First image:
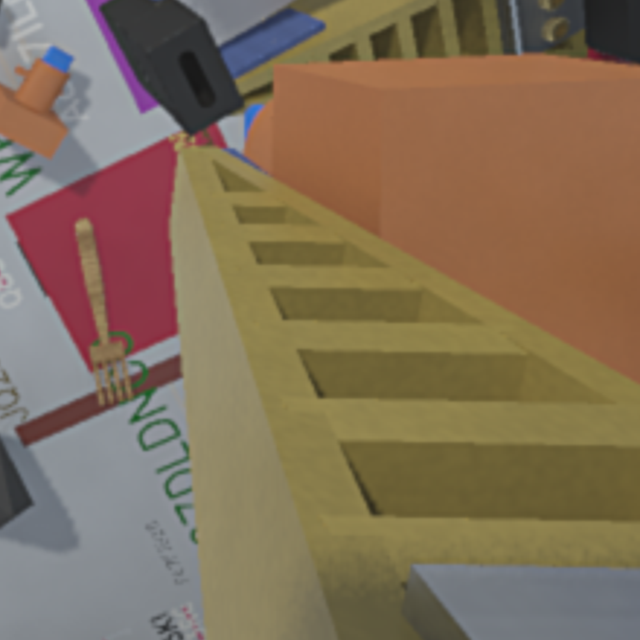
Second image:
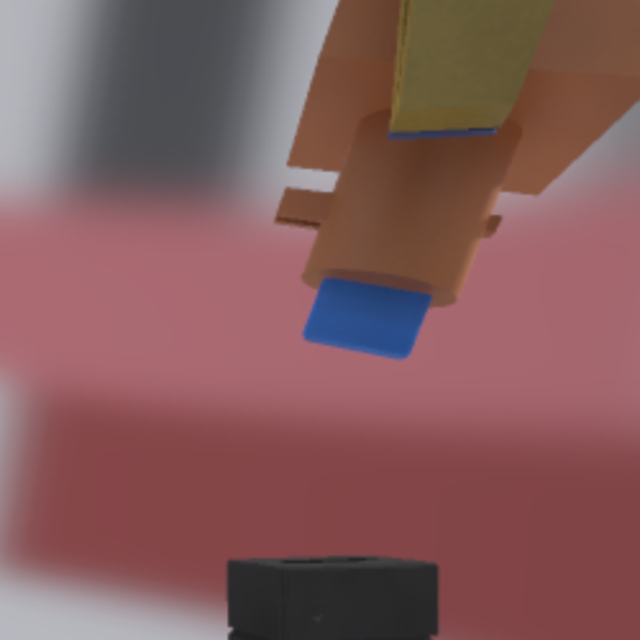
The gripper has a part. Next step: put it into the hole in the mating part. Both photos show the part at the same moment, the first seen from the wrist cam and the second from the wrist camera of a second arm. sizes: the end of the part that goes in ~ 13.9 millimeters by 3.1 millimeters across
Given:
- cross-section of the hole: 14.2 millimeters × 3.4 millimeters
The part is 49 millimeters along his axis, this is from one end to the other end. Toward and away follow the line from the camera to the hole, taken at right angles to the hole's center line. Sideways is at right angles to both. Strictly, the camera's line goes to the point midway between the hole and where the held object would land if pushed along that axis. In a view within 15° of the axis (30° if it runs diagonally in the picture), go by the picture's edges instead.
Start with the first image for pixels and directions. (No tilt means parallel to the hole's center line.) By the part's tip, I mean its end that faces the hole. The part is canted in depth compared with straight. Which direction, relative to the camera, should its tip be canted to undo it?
Toward the camera
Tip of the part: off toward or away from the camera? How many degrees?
Away, 16°
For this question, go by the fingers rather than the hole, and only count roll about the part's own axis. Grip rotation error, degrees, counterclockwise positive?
+3°
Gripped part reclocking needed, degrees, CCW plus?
-3°
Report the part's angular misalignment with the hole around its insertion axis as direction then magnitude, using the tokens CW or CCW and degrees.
CW 31
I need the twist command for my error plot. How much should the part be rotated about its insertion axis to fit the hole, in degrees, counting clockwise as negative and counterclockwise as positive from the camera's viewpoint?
31°
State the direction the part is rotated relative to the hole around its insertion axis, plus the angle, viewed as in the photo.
clockwise, 31°
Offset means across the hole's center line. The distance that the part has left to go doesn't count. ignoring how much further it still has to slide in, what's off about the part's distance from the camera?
it's too close
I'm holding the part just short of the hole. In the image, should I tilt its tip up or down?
Up
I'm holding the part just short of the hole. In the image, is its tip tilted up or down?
Down
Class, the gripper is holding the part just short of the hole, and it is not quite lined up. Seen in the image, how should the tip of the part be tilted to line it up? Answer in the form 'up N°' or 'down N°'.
up 11°
